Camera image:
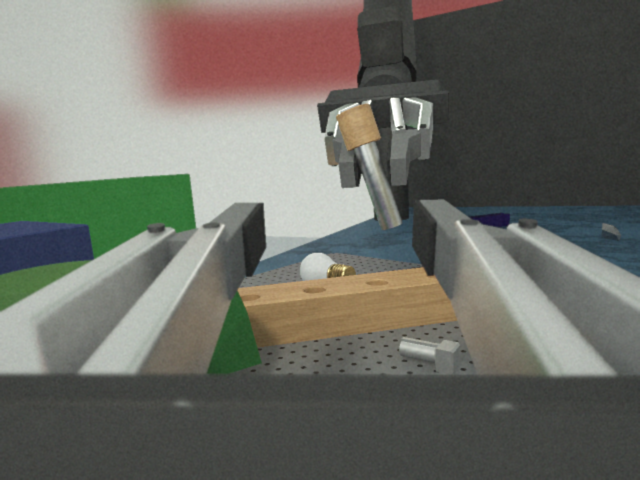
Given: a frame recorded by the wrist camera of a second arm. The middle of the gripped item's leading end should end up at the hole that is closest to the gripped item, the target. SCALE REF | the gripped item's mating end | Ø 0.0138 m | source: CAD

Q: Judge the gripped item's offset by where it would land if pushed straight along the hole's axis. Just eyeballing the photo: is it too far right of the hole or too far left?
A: It's too far right.

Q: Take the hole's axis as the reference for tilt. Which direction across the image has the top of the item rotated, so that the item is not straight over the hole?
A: Left

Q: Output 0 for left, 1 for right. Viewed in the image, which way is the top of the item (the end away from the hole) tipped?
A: 0

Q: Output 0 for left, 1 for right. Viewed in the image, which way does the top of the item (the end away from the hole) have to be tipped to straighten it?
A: 1
